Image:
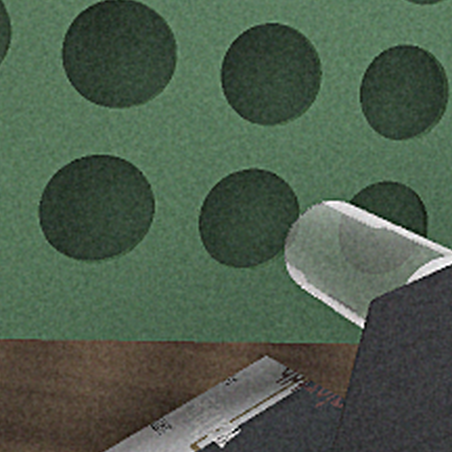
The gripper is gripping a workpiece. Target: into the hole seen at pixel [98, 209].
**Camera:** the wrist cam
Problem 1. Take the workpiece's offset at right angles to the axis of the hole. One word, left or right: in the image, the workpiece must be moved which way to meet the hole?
left

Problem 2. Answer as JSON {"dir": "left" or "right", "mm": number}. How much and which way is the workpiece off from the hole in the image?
{"dir": "right", "mm": 16.8}

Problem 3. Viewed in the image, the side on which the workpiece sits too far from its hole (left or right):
Right
